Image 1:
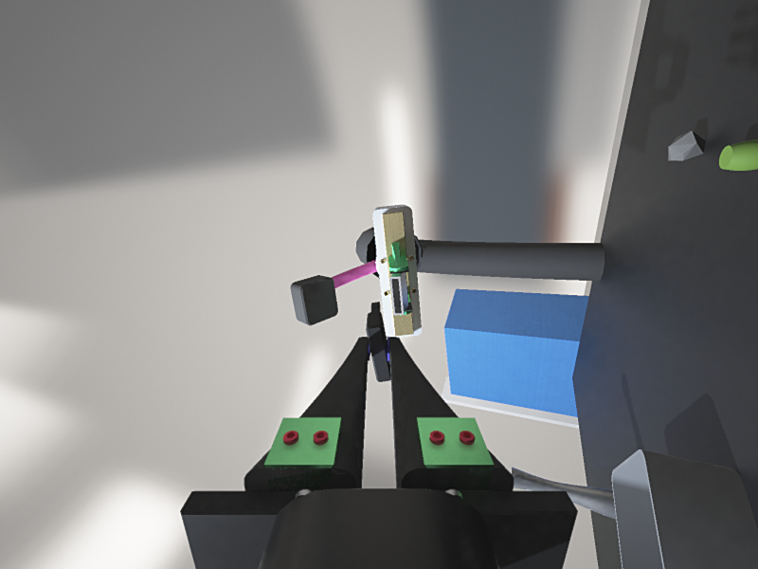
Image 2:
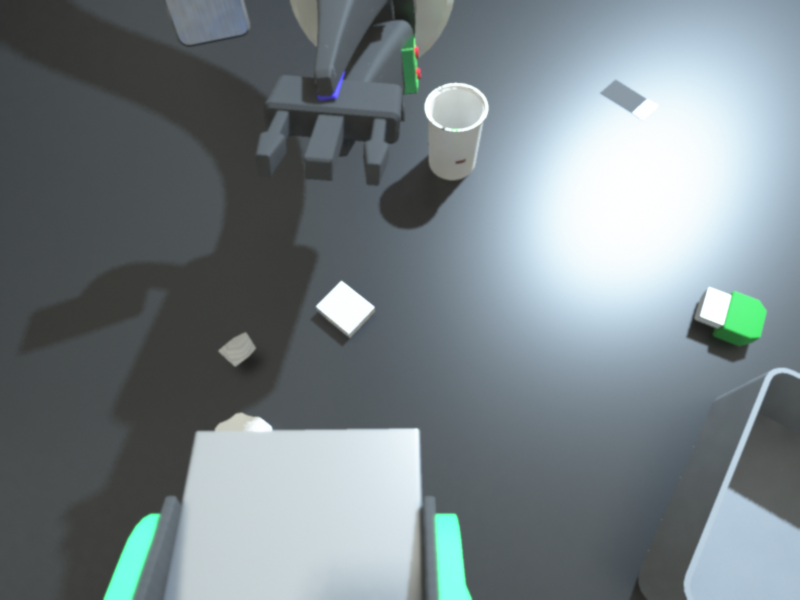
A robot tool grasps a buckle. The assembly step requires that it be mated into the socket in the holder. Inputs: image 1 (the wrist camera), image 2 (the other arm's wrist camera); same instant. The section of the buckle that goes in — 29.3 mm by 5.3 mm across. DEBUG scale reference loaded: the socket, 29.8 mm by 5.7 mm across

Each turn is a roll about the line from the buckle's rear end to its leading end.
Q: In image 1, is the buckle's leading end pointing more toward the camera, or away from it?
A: away
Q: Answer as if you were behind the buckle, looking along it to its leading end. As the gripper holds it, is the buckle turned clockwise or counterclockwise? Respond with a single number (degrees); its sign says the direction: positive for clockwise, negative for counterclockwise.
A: -10
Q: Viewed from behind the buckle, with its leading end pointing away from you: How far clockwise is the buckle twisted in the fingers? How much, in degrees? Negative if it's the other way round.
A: -10
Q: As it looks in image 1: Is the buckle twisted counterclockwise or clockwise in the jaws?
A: counterclockwise
